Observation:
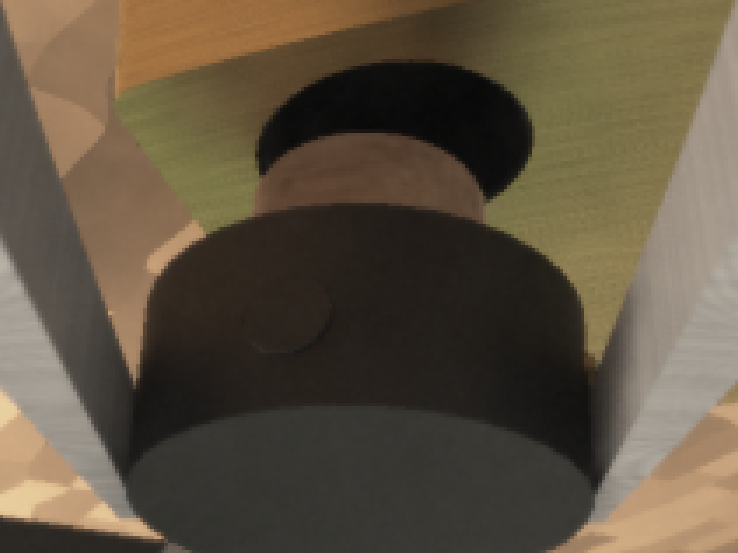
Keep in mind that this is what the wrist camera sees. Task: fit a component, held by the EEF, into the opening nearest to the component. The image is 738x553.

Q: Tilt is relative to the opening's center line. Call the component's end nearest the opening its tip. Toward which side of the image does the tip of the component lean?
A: Right
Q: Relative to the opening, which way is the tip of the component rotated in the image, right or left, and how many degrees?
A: Right, 6 degrees
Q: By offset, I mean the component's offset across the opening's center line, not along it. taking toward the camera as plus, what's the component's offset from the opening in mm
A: -3.9 mm
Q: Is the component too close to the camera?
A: No.
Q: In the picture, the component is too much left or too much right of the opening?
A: Too much left
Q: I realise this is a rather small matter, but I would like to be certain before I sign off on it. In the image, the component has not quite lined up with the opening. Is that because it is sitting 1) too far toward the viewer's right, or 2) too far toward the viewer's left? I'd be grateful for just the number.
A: 2
